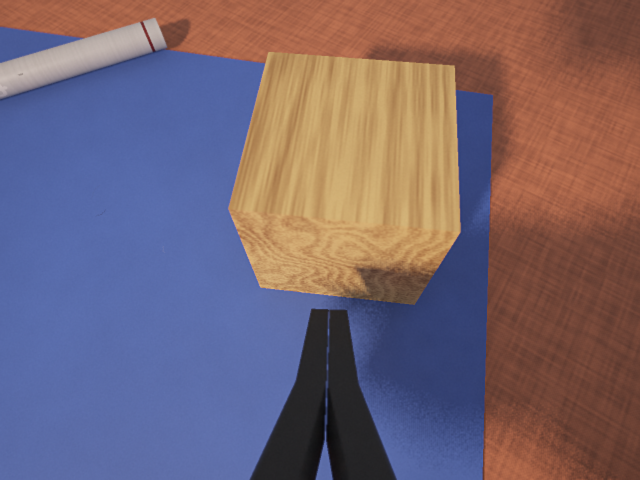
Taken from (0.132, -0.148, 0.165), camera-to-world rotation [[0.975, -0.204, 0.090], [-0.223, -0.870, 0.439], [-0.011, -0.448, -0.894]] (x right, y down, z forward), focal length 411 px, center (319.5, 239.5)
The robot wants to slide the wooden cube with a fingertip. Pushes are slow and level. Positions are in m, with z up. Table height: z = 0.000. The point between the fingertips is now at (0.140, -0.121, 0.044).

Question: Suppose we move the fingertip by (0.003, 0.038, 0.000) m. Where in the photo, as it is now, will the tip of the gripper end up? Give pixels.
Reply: (311, 223)

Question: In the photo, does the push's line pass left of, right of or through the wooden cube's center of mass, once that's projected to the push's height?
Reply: Left of it

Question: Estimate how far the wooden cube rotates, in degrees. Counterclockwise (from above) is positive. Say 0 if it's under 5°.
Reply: -8

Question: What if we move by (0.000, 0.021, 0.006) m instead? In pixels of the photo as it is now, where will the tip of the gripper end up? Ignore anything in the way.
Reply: (312, 263)

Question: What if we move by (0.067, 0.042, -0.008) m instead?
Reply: (477, 190)

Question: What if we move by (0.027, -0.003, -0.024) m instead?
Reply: (406, 344)

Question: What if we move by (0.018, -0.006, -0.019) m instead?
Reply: (386, 356)

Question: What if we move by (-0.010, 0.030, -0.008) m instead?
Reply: (279, 263)

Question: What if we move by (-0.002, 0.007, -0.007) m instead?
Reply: (317, 322)

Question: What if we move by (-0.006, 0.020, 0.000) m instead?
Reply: (293, 278)
